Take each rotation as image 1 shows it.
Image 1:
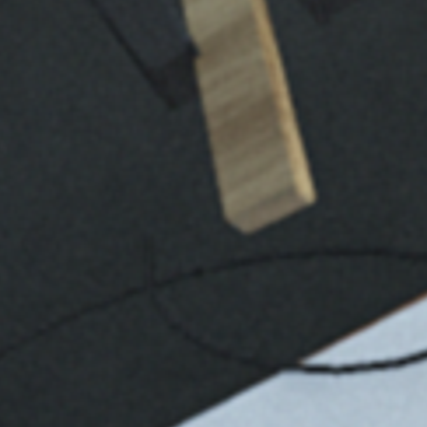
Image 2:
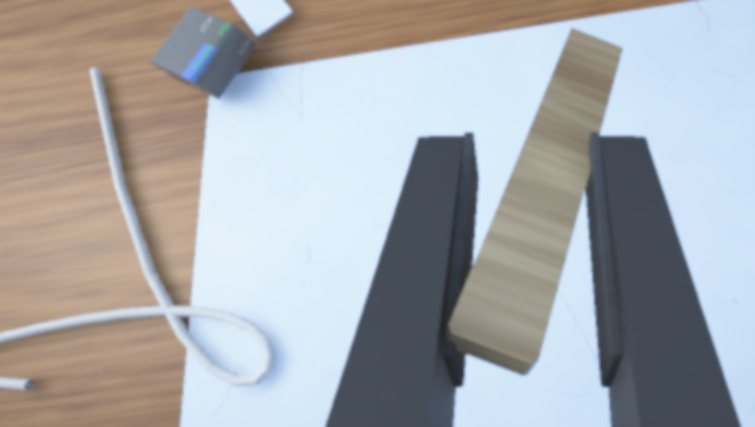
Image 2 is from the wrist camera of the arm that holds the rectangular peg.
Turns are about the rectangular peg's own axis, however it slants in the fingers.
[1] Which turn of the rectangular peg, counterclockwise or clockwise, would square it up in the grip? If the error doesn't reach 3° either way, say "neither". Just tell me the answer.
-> clockwise
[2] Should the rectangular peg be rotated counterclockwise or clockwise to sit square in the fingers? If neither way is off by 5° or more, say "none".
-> clockwise
